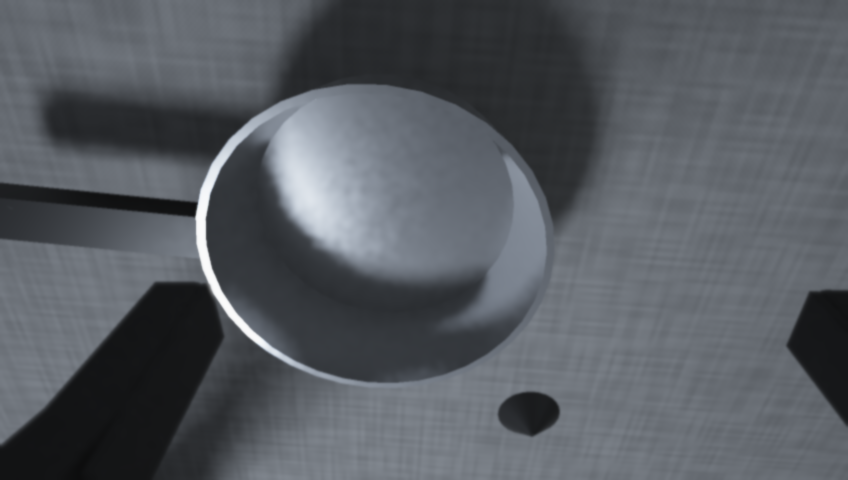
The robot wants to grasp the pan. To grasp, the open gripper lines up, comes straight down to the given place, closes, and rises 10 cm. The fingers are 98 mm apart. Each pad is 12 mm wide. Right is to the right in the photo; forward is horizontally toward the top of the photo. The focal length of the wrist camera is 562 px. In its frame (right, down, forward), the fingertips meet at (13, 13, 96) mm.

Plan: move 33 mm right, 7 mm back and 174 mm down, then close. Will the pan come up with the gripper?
No

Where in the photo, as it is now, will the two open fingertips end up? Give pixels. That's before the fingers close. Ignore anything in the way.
(431, 78) and (655, 77)

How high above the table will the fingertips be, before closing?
12 mm
